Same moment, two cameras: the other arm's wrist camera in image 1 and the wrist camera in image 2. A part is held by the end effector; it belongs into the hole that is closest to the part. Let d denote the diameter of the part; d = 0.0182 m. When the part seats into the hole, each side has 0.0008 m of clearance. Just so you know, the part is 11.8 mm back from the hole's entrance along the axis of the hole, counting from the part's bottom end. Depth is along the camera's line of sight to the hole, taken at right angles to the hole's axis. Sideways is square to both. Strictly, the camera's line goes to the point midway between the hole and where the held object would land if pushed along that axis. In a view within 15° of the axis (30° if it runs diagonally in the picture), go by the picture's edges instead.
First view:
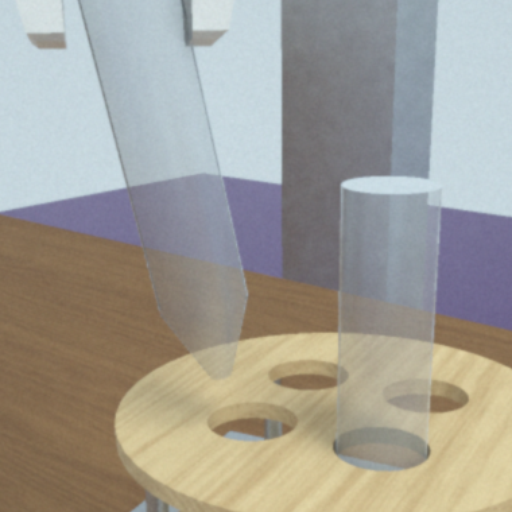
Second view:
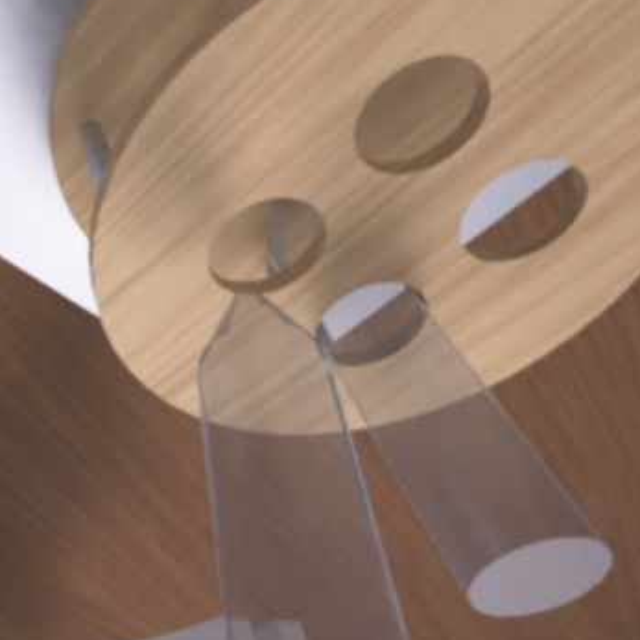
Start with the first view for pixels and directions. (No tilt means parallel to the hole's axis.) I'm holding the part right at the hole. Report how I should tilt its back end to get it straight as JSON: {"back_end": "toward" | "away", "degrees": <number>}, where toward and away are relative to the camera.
{"back_end": "away", "degrees": 3}

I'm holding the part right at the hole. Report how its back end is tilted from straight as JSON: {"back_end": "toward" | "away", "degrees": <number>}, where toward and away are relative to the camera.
{"back_end": "toward", "degrees": 3}

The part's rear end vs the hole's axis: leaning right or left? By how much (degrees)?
11° left

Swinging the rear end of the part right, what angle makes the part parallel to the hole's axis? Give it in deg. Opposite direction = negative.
+11

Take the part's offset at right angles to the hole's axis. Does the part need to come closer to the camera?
No.
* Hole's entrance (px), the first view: (252,420)
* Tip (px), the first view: (221,375)
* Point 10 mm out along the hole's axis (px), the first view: (251,378)
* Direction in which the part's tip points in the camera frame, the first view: [0.20, 0.90, 0.38]
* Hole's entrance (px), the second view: (266,248)
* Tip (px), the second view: (247,300)
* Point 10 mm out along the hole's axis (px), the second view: (288,284)
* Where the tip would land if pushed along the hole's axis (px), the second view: (224,256)
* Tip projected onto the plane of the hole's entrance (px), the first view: (222,426)
